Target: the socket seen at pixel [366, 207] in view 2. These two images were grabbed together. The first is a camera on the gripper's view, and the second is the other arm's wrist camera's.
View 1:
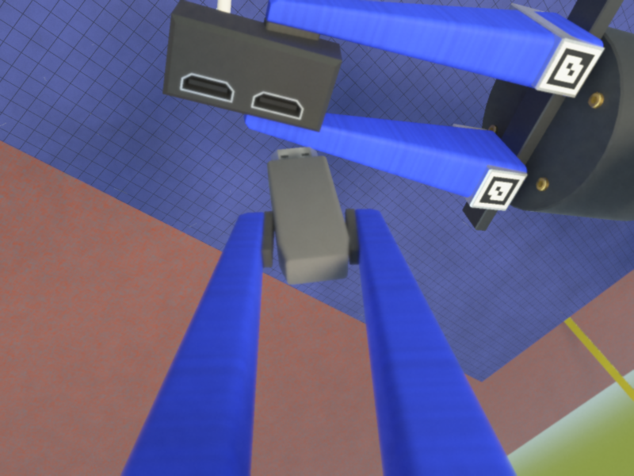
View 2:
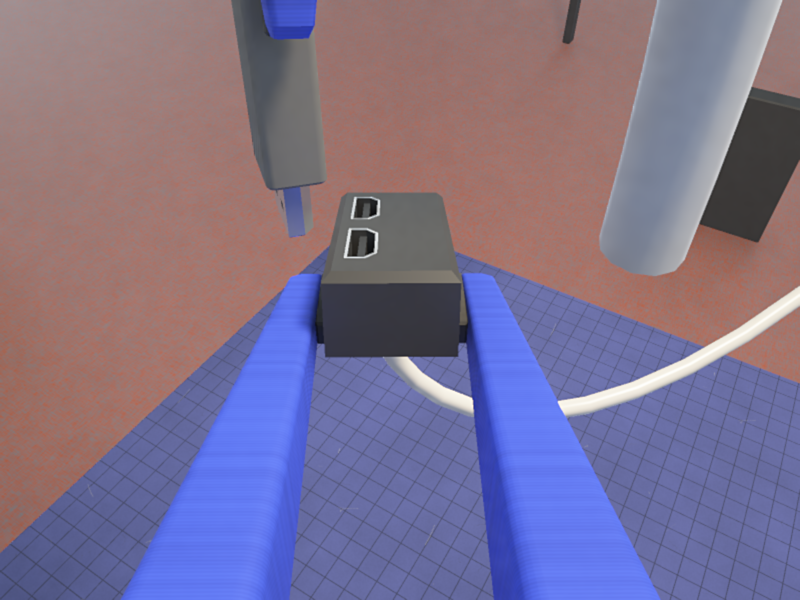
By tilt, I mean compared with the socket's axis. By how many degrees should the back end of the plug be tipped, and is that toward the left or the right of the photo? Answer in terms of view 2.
2°, toward the right.

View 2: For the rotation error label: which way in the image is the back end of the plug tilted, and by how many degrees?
Left, 2°

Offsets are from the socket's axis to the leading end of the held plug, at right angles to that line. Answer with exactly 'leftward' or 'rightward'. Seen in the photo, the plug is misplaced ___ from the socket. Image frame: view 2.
leftward

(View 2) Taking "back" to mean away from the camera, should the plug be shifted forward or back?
back

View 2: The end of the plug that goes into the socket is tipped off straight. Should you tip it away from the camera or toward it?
toward

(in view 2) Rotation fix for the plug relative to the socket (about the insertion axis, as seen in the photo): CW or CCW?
CW

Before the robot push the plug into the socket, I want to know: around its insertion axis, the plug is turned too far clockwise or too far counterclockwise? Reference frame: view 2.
Too far counterclockwise

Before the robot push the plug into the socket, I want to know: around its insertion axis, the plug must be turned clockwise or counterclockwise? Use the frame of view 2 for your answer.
Clockwise
